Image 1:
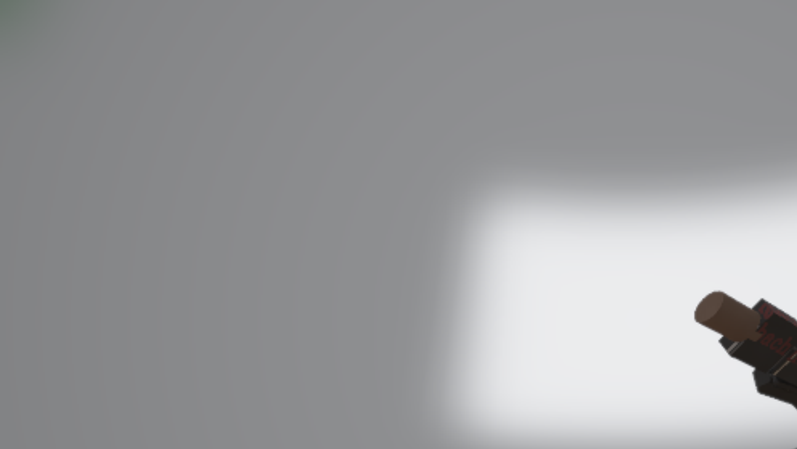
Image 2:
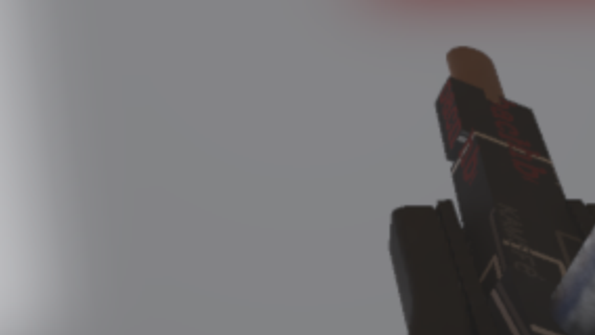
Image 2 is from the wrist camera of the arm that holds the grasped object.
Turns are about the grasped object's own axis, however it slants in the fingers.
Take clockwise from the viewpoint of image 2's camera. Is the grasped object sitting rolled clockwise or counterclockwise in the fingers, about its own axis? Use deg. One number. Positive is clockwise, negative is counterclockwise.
+21
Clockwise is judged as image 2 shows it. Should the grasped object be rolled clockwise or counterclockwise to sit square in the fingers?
counterclockwise
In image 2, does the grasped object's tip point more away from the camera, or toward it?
away
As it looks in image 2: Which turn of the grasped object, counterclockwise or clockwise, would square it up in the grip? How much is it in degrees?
21° counterclockwise
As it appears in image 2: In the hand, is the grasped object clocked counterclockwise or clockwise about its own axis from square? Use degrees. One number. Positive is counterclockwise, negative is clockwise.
-21
